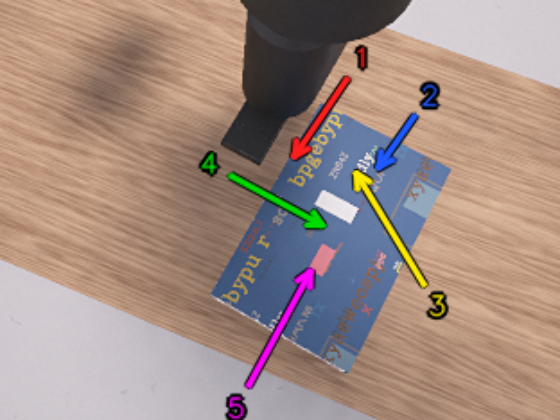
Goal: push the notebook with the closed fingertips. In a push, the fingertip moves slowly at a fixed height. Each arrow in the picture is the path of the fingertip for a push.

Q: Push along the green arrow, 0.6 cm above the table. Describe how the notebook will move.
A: It slides along with almost no turn.
